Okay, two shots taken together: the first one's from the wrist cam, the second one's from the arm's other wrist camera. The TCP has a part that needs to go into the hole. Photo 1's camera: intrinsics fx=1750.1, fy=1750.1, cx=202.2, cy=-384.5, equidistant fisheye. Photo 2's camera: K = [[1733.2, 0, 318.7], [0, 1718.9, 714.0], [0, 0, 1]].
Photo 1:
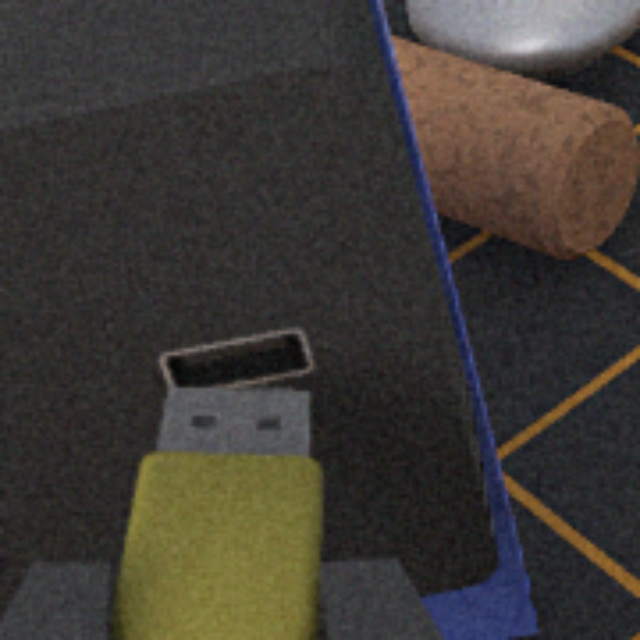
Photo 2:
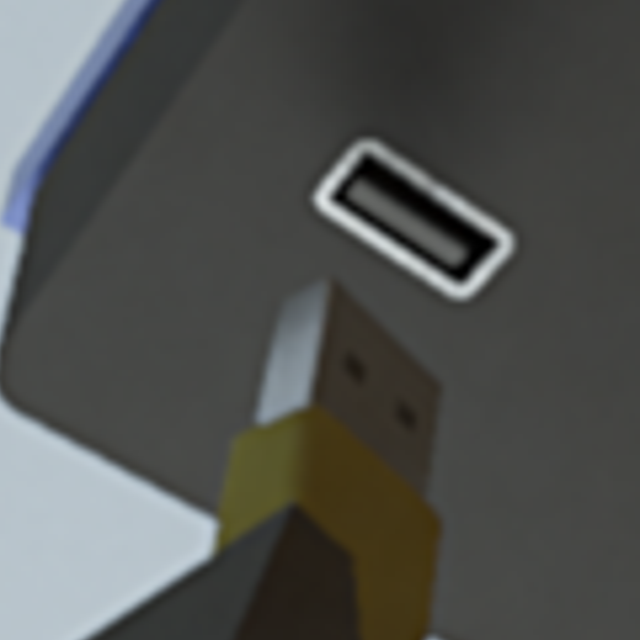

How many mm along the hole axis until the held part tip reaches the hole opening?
11 mm
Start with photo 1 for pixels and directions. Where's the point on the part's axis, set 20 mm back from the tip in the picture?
[225, 547]
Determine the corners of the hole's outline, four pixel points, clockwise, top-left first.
[163, 357], [298, 331], [310, 368], [177, 393]
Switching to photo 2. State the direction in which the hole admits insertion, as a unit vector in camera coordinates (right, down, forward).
[0.00, -0.72, 0.70]
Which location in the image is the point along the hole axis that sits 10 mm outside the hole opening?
[421, 298]
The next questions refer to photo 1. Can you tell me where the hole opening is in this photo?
[237, 363]
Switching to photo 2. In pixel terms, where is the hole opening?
[415, 220]
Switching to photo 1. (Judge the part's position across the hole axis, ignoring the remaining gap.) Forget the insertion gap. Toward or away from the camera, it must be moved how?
Away from the camera
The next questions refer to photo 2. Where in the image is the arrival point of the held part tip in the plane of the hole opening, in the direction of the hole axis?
[361, 259]
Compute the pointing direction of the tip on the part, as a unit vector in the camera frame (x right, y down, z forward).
[0.14, -0.84, 0.53]
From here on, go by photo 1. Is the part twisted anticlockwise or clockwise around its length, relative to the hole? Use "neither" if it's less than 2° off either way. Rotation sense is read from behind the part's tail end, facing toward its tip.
Clockwise
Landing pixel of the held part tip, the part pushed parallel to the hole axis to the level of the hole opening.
[237, 325]
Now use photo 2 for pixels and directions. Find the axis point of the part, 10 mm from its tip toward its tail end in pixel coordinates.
[345, 455]
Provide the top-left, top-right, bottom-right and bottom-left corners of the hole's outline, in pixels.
[365, 145], [506, 241], [461, 291], [322, 199]
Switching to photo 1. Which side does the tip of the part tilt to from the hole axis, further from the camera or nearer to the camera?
Further
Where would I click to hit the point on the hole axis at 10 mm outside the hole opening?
[239, 441]
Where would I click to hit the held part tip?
[239, 409]
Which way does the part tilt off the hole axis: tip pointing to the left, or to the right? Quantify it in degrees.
4° right
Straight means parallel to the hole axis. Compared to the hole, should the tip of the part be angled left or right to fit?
Left.
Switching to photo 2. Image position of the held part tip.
[364, 342]
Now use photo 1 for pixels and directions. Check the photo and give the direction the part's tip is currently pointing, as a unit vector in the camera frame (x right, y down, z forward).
[0.07, -0.11, 0.99]
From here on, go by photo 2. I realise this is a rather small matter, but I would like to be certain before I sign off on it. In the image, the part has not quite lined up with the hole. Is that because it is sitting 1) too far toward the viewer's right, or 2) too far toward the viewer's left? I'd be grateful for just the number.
2
